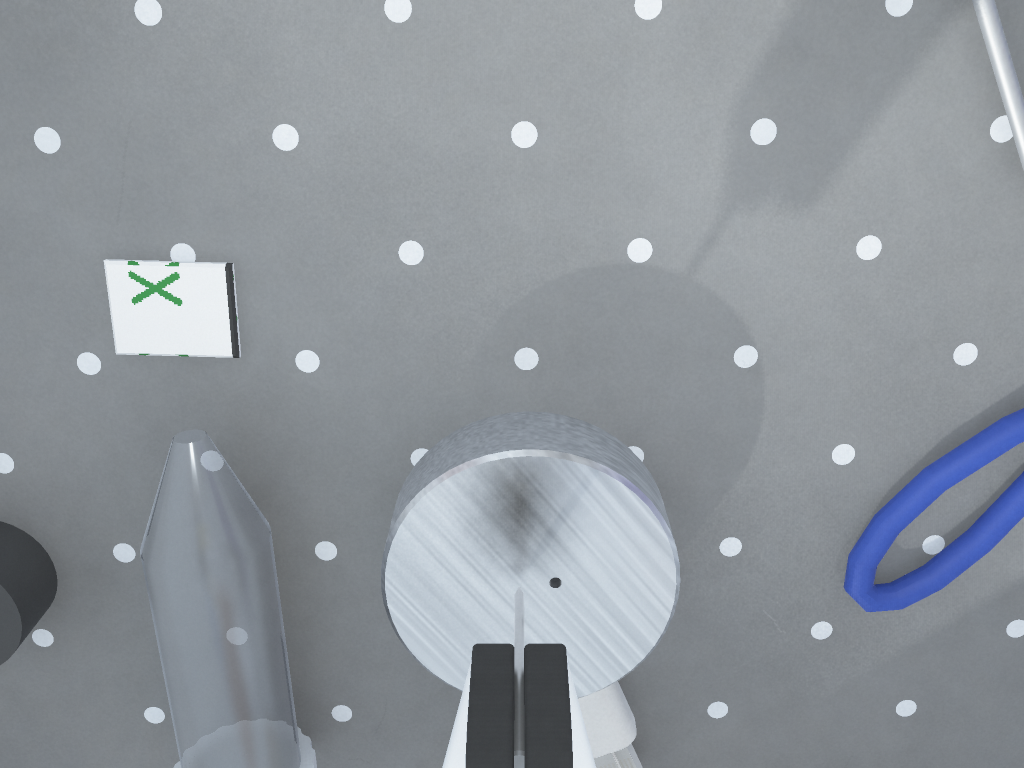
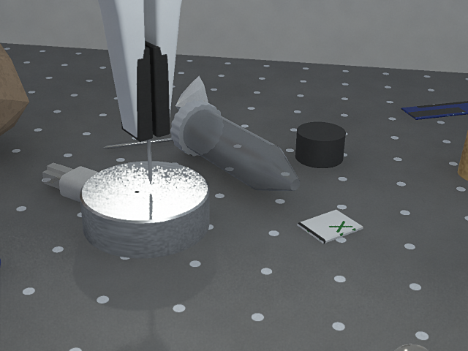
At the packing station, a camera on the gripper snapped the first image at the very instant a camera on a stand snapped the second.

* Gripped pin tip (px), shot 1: (519, 587)
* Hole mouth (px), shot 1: (555, 582)
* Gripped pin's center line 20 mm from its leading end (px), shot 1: (519, 650)
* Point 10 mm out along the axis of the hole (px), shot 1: (557, 612)
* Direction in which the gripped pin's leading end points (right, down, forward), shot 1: [0.00, -0.37, 0.93]
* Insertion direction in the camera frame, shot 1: [0.00, -0.37, 0.93]
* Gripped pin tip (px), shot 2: (150, 184)
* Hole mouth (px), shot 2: (136, 191)
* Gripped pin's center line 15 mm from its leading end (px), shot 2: (149, 155)
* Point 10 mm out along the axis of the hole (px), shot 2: (135, 172)
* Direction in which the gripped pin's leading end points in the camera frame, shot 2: [-0.02, 0.89, 0.46]
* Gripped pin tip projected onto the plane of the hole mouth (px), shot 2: (150, 188)
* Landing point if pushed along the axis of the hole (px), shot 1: (519, 581)

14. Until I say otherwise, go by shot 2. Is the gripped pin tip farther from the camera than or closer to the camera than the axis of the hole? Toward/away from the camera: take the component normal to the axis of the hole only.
Farther

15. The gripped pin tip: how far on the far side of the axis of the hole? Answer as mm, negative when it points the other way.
+3

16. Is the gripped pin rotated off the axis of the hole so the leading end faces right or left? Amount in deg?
0 degrees
